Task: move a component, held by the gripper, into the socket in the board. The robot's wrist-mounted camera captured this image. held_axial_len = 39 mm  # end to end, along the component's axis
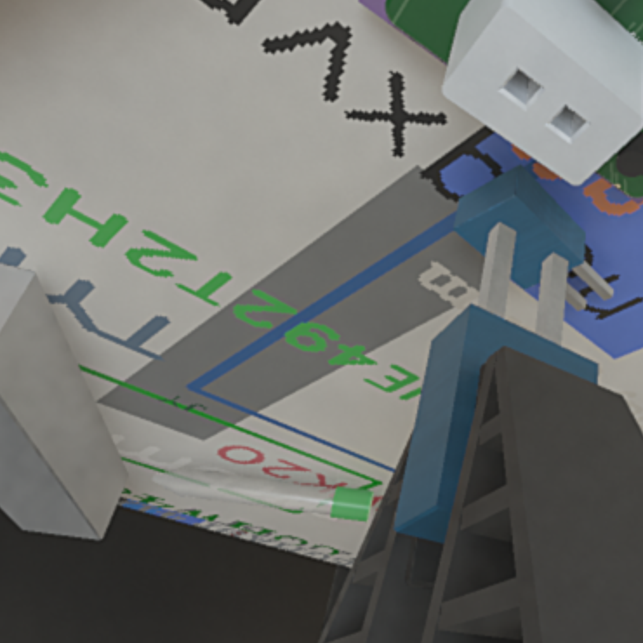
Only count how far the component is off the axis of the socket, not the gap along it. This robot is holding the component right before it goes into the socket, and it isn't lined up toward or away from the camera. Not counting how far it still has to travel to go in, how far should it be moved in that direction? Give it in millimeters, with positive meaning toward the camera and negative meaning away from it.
+4.1 mm
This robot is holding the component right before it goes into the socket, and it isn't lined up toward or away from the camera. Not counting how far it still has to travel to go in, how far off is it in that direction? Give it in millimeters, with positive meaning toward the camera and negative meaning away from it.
-4.1 mm
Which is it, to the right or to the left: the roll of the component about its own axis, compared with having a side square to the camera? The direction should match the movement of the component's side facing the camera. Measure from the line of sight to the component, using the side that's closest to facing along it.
right
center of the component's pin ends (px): [529, 247]
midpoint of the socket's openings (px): [545, 107]
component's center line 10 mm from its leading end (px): [522, 309]
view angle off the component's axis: 47°
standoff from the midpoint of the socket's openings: 22.1 mm
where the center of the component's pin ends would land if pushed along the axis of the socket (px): [543, 132]
